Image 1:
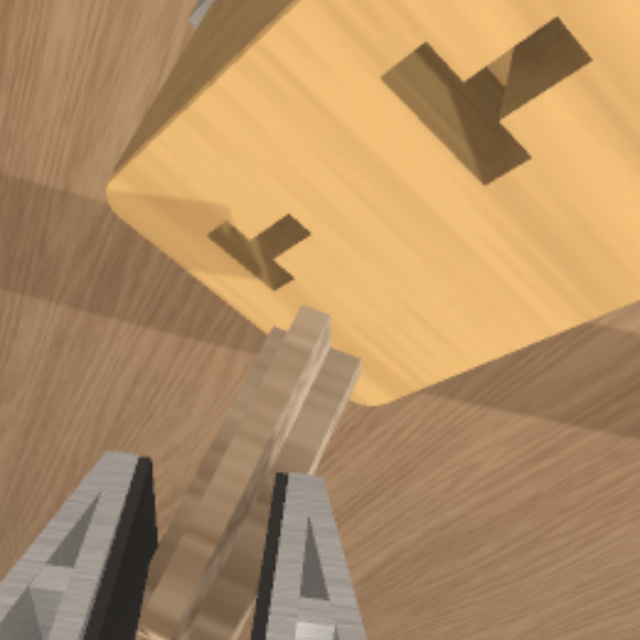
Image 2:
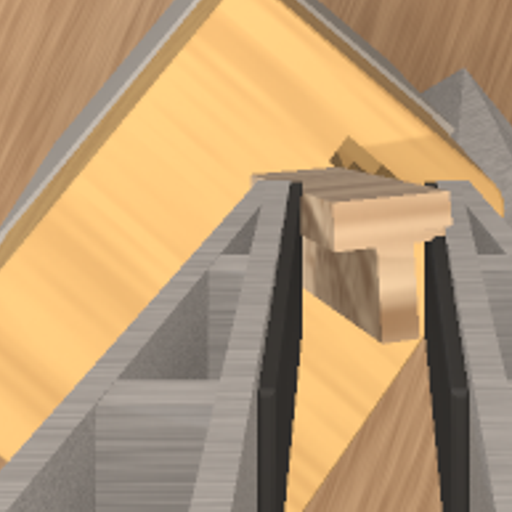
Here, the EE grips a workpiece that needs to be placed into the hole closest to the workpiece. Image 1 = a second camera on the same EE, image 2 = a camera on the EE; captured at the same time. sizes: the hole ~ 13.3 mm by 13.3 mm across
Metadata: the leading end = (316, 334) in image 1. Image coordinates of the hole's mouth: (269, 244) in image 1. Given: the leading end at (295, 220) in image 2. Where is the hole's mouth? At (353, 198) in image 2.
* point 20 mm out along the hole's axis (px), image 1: (227, 351)
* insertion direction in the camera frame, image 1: [0.27, -0.78, 0.57]
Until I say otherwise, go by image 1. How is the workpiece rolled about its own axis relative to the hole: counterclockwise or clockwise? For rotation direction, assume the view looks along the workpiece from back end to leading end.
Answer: counterclockwise
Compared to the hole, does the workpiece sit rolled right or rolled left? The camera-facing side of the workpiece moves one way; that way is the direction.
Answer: left
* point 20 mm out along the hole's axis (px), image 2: (373, 245)
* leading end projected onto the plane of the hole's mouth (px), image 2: (289, 192)
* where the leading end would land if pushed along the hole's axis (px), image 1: (338, 266)
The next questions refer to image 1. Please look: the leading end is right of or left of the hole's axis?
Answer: right
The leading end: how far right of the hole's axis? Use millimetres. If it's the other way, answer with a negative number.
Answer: 10
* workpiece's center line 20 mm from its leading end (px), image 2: (334, 238)
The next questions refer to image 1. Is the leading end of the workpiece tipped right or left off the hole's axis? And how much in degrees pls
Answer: 7° right
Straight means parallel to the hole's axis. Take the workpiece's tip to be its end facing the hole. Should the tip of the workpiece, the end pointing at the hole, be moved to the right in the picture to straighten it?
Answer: No
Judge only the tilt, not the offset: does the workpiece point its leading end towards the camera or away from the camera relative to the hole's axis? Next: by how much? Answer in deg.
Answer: 13° towards
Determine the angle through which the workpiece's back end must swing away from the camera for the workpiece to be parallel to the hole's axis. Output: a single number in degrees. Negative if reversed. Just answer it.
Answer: -13
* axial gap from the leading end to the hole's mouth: 13 mm
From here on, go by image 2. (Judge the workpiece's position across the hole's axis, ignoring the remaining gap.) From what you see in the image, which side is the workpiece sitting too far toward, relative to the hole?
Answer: The left
